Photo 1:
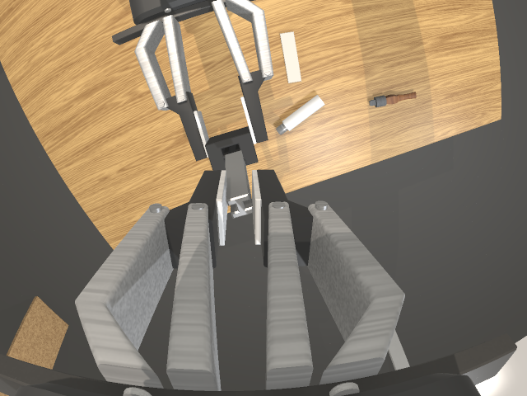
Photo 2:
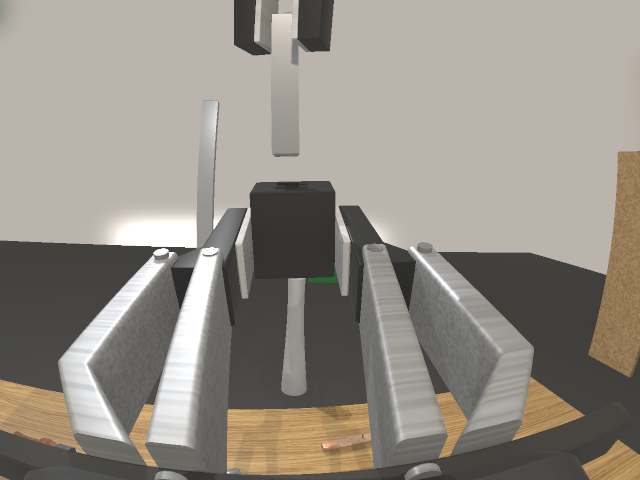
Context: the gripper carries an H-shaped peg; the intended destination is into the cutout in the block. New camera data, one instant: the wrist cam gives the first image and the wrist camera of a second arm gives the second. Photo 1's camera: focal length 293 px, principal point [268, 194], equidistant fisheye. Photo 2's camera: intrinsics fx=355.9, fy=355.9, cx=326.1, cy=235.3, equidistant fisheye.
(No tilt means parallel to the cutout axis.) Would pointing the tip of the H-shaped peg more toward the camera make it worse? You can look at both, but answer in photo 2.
Yes
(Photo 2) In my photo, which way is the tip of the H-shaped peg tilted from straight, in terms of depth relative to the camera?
Toward the camera
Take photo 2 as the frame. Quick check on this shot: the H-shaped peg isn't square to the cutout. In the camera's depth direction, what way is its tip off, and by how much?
Toward the camera, 9°
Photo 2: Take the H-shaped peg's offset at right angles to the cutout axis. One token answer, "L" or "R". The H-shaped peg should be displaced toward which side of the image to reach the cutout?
R
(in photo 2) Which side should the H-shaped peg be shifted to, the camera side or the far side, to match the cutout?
The camera side, 1.3 mm.
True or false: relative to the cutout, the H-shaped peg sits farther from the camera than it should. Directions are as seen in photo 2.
True
